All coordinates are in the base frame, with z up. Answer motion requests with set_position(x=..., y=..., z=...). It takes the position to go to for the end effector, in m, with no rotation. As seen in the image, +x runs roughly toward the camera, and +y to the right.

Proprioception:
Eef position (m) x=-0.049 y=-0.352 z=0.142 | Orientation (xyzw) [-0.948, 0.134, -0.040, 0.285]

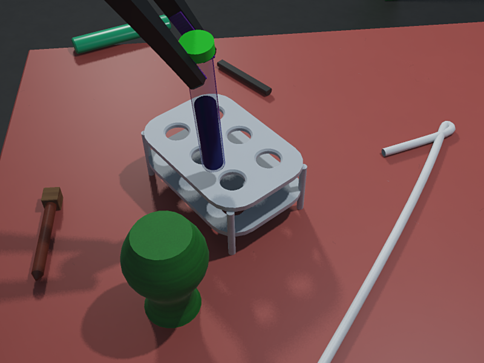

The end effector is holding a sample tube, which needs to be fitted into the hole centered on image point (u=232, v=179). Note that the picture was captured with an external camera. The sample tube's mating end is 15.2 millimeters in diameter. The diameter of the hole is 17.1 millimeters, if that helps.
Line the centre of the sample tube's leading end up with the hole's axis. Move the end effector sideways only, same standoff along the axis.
set_position(x=-0.046, y=-0.341, z=0.142)
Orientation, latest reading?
[-0.948, 0.134, -0.040, 0.285]
